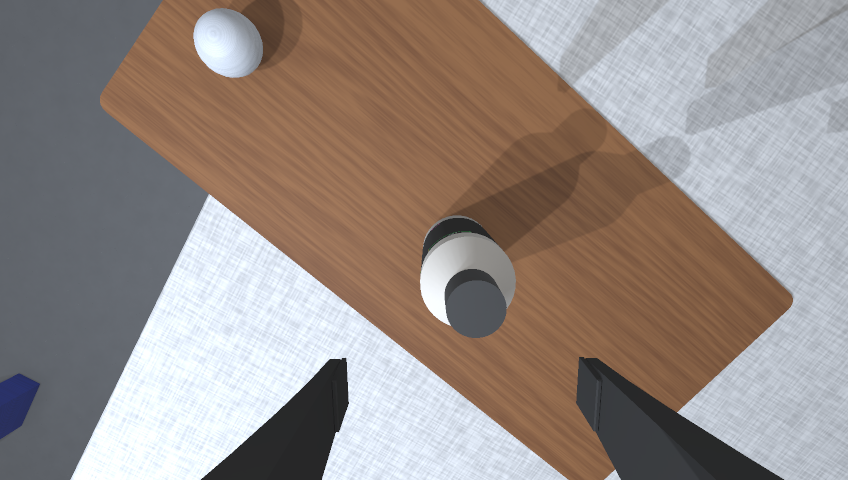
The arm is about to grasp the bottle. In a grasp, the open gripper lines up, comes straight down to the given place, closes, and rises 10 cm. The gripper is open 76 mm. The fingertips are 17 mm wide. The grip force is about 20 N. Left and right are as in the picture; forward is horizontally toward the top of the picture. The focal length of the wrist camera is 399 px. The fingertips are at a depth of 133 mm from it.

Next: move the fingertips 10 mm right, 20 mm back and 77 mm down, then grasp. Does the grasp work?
No

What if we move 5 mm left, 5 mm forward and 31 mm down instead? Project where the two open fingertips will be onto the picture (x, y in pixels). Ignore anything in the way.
(351, 328) and (538, 327)

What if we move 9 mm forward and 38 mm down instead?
(365, 314) and (545, 313)

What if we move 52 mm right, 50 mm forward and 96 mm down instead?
(475, 204) and (616, 203)

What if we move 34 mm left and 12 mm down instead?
(262, 362) and (471, 361)

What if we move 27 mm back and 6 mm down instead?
(353, 441) and (566, 441)

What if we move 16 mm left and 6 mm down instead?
(305, 371) and (523, 370)

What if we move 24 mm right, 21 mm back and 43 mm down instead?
(423, 373) and (594, 372)

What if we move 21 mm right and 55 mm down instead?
(417, 318) and (580, 317)
